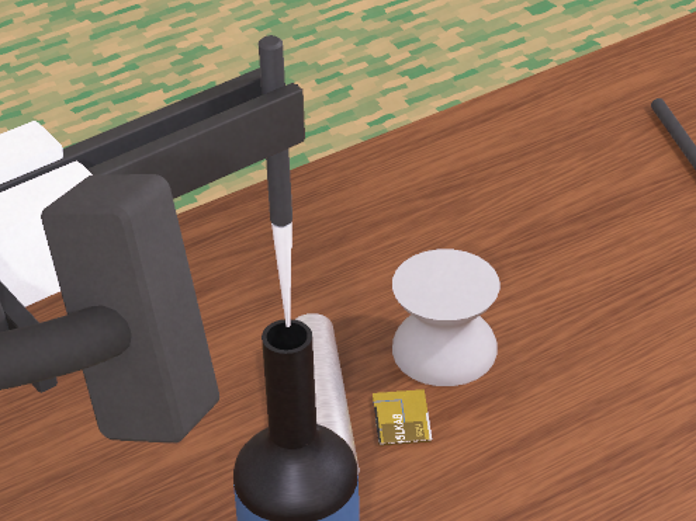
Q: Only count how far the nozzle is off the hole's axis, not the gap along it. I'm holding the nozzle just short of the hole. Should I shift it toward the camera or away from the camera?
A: I should shift it toward the camera.
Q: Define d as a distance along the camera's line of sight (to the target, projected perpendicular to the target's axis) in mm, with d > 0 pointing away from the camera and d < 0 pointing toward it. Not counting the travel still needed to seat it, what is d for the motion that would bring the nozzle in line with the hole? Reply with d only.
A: -4
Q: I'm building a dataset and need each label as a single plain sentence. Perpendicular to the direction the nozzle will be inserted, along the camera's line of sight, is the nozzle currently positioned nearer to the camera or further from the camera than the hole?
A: It is positioned further from the camera.
